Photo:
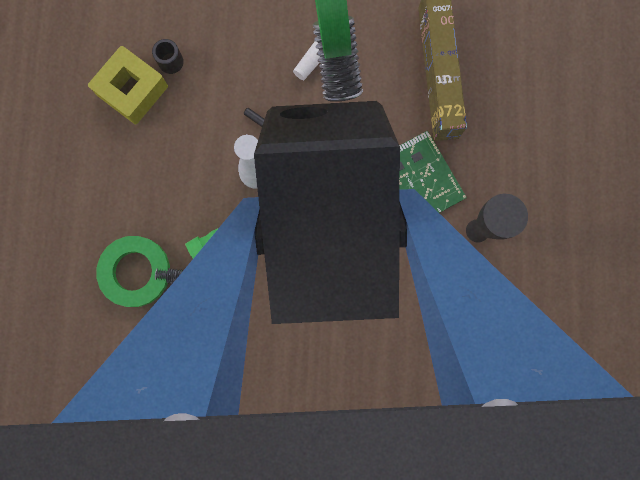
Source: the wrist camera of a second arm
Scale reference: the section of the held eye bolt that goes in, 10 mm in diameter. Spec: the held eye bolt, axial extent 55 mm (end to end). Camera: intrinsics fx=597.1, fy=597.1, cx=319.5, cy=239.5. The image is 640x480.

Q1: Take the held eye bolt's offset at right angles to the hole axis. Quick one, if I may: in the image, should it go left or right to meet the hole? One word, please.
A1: left
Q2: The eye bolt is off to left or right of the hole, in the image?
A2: Right
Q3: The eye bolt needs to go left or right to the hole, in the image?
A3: Left
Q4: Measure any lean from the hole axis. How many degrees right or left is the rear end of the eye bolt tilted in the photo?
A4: 6° left.
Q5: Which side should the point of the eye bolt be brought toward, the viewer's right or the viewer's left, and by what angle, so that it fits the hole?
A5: The viewer's left, 6°
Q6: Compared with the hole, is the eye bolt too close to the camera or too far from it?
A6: Too far
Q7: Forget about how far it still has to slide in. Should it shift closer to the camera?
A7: Yes
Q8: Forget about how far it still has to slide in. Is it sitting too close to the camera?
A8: No
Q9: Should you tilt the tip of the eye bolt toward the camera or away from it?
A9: toward
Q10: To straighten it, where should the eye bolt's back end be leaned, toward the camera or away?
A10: It should be leaned away from the camera.
